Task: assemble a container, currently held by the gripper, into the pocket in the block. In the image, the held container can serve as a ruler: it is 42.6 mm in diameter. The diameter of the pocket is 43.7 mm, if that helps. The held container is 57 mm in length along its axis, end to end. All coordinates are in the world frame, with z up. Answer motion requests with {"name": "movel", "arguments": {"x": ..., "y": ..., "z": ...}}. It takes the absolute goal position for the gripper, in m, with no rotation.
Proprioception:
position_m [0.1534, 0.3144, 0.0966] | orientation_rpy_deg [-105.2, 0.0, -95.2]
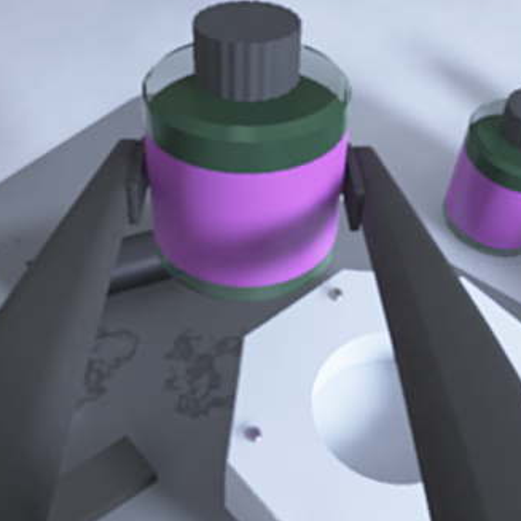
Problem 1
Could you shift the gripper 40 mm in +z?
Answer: {"name": "movel", "arguments": {"x": 0.1534, "y": 0.3144, "z": 0.1366}}
